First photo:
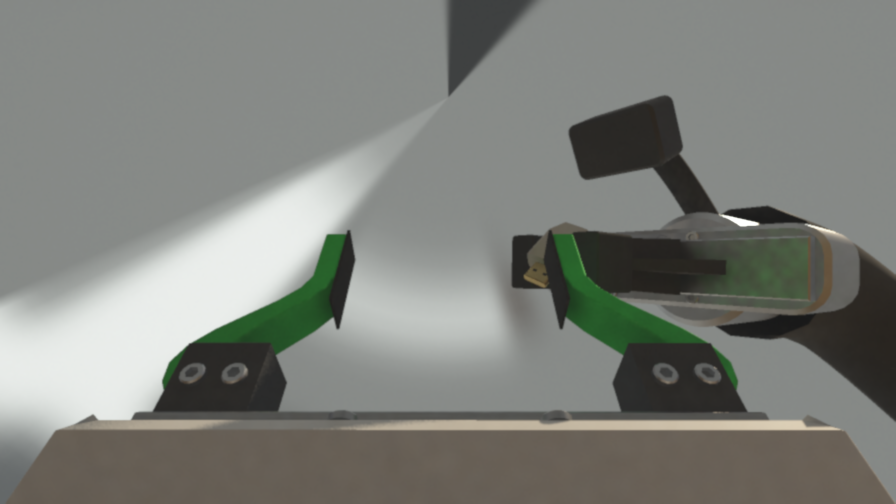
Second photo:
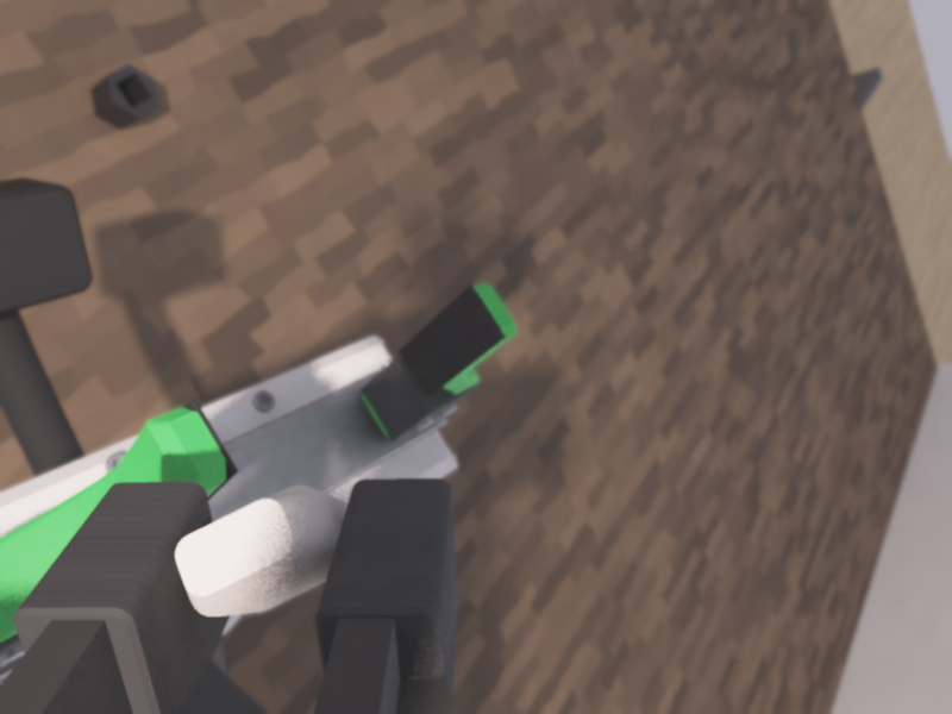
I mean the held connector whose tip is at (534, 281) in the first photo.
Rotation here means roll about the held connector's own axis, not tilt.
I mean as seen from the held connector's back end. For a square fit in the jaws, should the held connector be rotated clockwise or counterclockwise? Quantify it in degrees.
25° clockwise
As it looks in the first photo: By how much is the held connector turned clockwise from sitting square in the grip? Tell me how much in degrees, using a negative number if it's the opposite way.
25
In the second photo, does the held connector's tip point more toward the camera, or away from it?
Away
